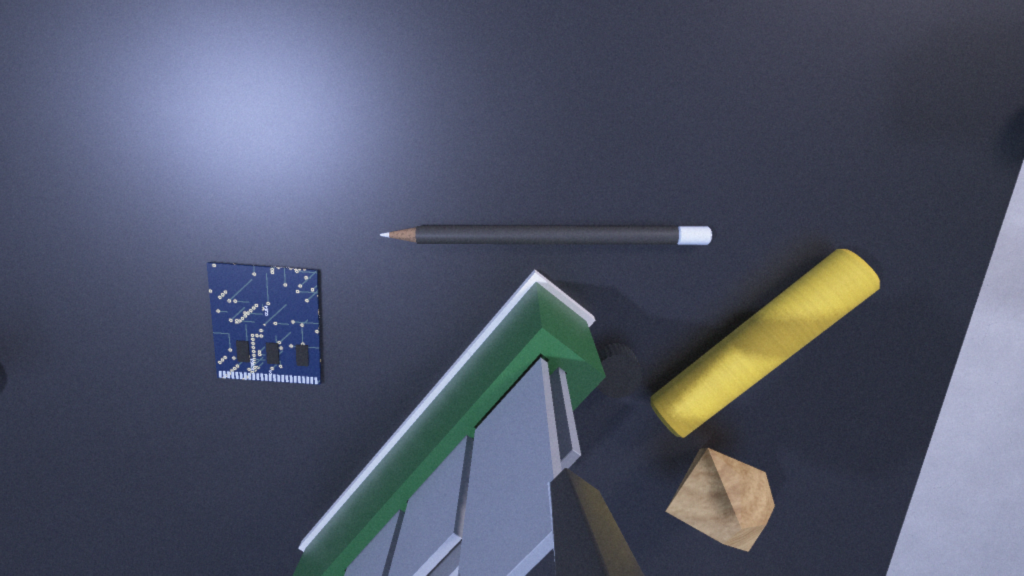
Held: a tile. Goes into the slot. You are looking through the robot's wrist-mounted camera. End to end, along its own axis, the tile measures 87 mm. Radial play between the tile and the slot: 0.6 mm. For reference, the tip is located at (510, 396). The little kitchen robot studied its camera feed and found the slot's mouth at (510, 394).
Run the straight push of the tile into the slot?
Yes. It's lined up and straight, so push it straight in.
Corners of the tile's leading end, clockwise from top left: (540, 357), (547, 362), (481, 434), (475, 429)
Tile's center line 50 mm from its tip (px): (509, 481)
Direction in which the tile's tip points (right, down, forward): [0.00, -0.31, 0.95]
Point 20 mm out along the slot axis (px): (510, 422)
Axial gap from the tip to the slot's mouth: 2.1 mm
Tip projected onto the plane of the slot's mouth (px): (510, 394)
